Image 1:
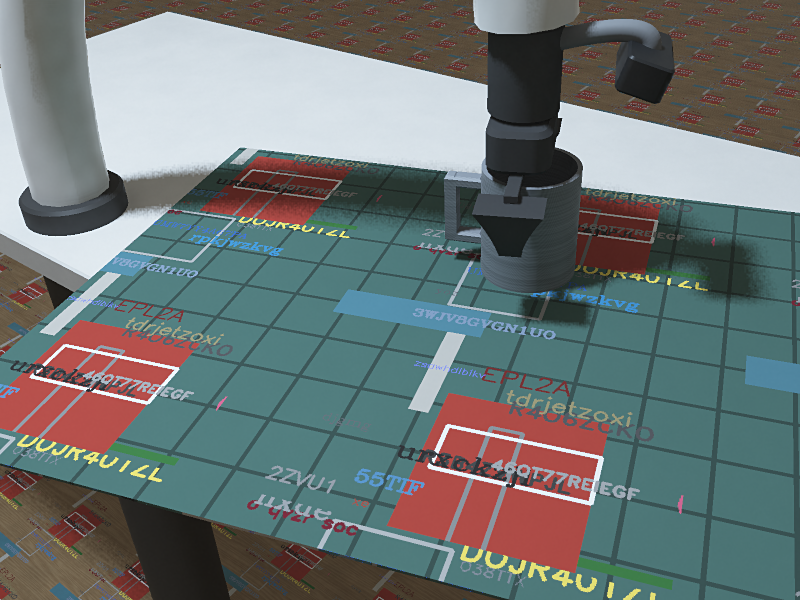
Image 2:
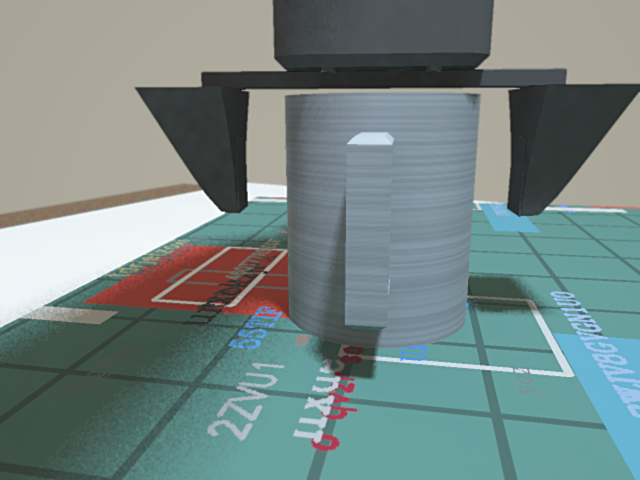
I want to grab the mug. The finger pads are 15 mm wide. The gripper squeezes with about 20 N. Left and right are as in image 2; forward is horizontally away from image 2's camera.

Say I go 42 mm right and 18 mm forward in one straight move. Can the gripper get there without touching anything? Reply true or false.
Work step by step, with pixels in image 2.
Path of the gripper's tip: (375, 211) to (472, 202)
Height above the table: 43 mm to 43 mm
After 19 mm, a finger hits the mug at (287, 207).
Answer: false
